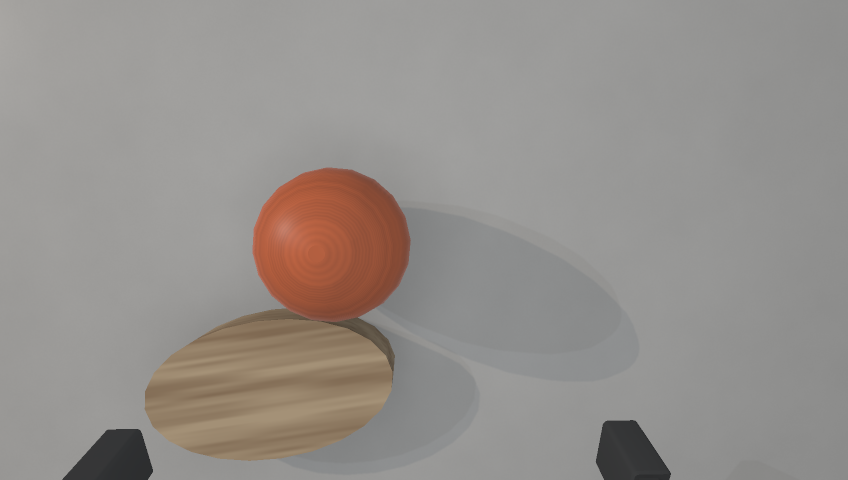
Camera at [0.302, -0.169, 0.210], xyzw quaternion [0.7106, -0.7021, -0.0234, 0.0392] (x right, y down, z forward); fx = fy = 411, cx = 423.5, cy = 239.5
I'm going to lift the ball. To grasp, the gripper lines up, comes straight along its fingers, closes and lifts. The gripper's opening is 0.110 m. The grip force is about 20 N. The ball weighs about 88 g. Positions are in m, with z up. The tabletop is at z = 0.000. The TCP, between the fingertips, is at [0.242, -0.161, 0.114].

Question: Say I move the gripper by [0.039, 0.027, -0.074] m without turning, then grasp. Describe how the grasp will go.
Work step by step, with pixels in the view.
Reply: Open fingertips: [193, 252] and [460, 250]
Their height above the table: 0.040 m
Way in: clear.
The fingers overlap it by 0.025 m from their tips.
Width at the pads: 0.062 m
Once gripped, the pads press on it about 10° from head-on.
Weight: about 88 g
Center of mass: [334, 244]
The pads can hold that.
Answer: It's held firmly, and lifts cleanly.
